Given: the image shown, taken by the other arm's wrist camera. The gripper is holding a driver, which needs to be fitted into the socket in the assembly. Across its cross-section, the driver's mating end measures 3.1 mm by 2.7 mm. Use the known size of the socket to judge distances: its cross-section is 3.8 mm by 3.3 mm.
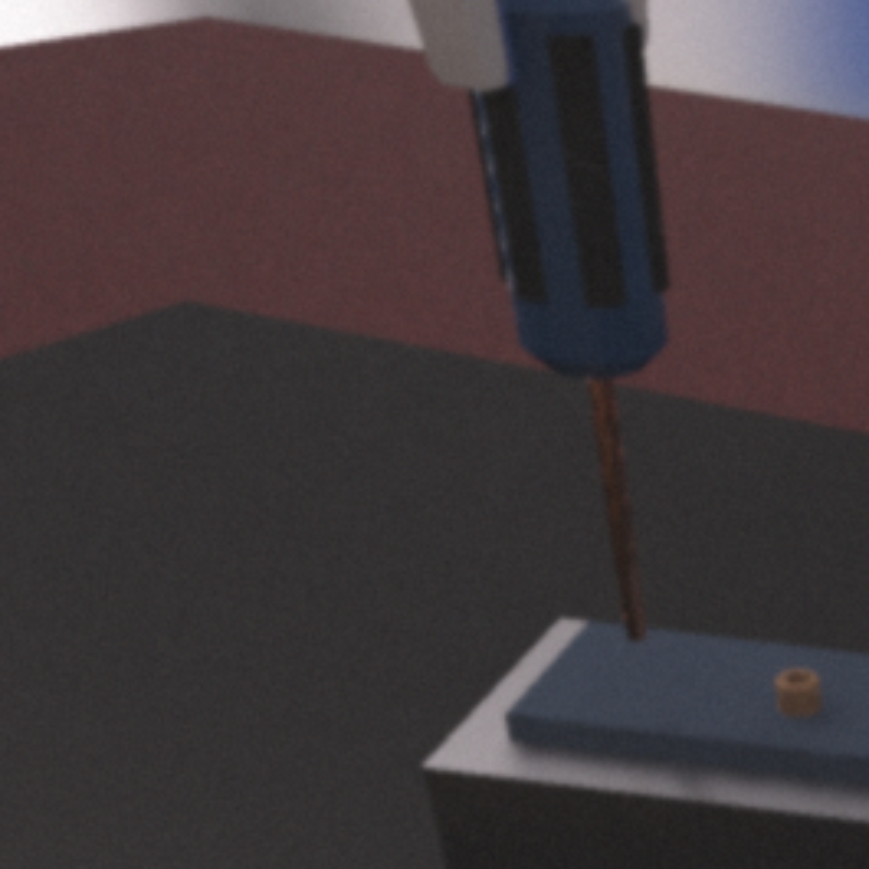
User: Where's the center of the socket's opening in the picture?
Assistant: [797, 678]
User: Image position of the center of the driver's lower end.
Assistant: [636, 637]
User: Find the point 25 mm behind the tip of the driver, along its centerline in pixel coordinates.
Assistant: [613, 471]
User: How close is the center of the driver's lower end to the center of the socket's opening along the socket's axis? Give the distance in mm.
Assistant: 5.8 mm
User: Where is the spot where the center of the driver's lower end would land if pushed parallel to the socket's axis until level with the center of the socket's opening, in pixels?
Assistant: [641, 673]
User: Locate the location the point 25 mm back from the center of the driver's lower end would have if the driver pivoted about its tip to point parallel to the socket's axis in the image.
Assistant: [614, 469]
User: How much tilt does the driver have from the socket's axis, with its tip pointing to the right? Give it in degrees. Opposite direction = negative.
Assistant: 0
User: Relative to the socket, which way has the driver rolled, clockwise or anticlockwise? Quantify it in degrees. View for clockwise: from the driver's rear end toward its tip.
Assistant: Unclear from this view: probably between 25° clockwise and 42° anticlockwise. A closer look or another angle would help.
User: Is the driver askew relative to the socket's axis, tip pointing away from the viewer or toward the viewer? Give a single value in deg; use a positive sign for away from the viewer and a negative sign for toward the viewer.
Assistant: 1
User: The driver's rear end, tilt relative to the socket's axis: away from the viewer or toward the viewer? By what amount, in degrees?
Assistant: 1° toward
